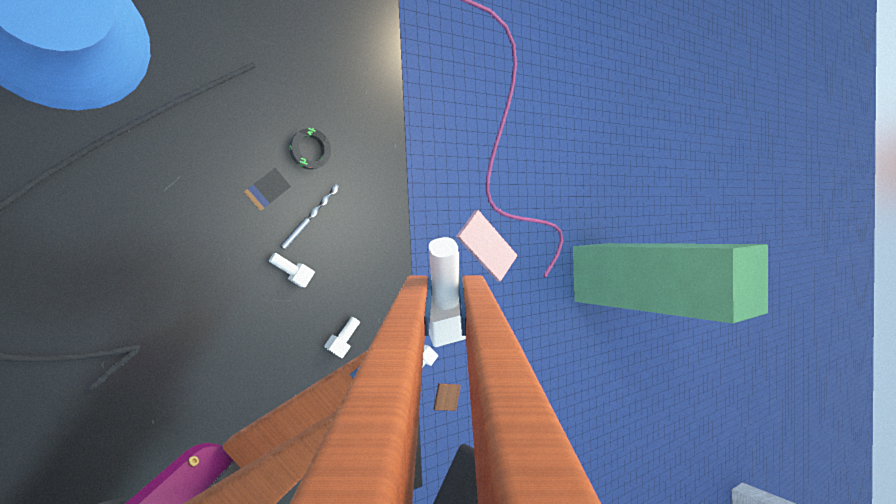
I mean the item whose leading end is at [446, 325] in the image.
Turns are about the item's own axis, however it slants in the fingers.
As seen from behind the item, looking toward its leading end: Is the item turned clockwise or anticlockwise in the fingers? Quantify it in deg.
Anticlockwise, 18°
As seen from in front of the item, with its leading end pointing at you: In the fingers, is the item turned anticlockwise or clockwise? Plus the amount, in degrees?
Clockwise, 18°
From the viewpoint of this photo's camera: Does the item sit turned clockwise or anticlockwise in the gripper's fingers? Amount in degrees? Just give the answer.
Anticlockwise, 18°
